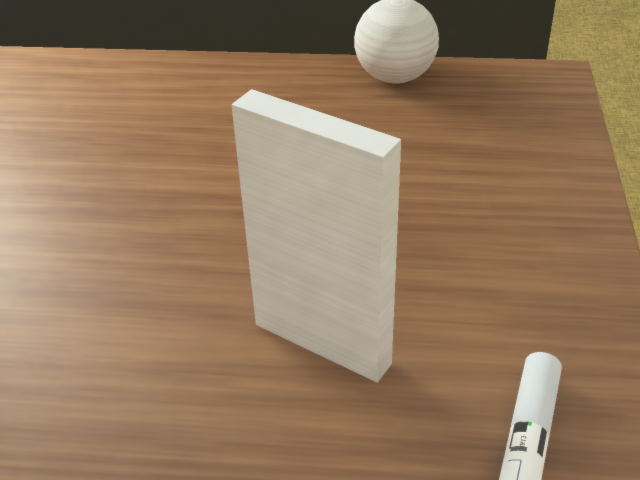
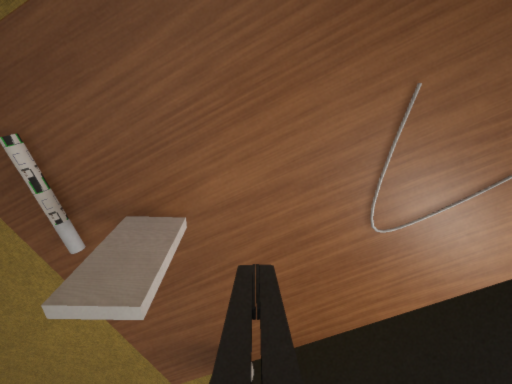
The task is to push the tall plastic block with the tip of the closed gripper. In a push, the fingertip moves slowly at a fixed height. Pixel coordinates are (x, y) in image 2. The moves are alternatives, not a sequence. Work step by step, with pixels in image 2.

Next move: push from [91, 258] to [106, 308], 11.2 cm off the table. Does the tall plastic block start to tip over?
Center of mass: [132, 256]
The push is 11.2 cm up, and the edge of the base is 0.7 cm past the center of mass.
Tipping takes table friction over about 0.1, and most tables have more.
Answer: Yes.

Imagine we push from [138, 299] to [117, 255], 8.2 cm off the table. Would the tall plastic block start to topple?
Center of mass: [132, 256]
The push is 8.2 cm up, and the edge of the base is 0.7 cm past the center of mass.
Tipping takes table friction over about 0.1, and most tables have more.
Answer: Yes.
